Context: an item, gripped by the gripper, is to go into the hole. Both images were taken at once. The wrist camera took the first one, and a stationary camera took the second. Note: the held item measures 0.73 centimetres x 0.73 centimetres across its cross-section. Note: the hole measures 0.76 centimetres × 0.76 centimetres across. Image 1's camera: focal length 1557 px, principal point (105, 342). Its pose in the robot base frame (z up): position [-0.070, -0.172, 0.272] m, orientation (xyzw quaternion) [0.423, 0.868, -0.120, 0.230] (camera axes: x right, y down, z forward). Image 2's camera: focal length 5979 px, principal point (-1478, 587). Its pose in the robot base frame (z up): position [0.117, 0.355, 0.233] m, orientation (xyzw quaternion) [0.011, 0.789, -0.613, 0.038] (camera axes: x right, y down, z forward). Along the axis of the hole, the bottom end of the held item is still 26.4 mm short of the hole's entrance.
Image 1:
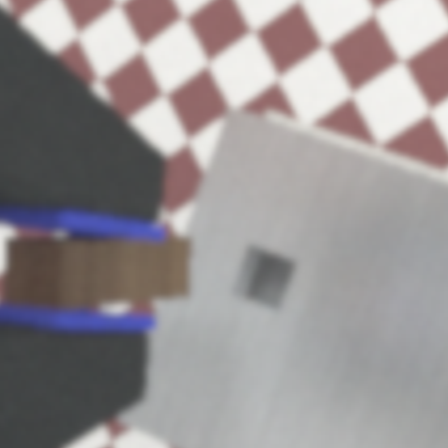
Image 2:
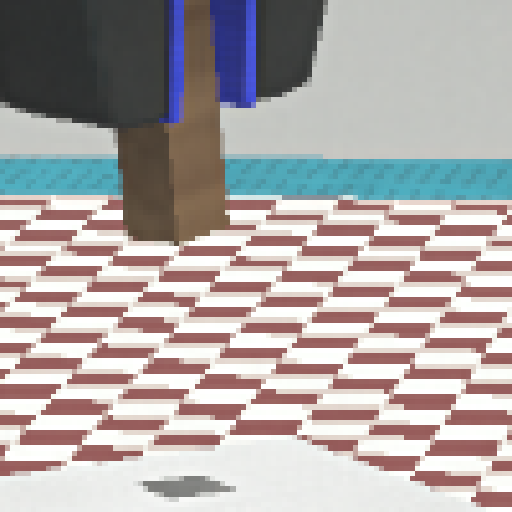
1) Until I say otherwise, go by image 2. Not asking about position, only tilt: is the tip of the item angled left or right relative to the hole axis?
Right
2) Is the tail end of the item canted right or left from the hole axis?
Left
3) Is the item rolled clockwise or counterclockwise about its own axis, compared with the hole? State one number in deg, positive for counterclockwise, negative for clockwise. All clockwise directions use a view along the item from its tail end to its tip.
16
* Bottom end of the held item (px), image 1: (164, 264)
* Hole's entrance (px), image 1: (263, 279)
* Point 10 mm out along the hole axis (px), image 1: (231, 275)
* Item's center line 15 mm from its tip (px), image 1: (98, 269)
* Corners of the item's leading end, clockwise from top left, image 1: (139, 232), (192, 236), (189, 297), (136, 292)
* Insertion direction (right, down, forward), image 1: [0.50, 0.02, 0.87]
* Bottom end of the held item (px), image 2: (177, 232)
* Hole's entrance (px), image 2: (185, 486)
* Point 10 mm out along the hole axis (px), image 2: (184, 391)
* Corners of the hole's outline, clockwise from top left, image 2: (133, 484), (199, 474), (237, 489), (170, 499)
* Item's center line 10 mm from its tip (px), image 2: (168, 137)
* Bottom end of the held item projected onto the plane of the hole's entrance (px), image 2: (178, 484)
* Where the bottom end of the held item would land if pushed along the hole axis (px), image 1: (255, 276)
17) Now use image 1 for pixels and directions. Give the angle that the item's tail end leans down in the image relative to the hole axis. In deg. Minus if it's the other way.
5
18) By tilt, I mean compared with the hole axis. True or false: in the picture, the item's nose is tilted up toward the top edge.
True
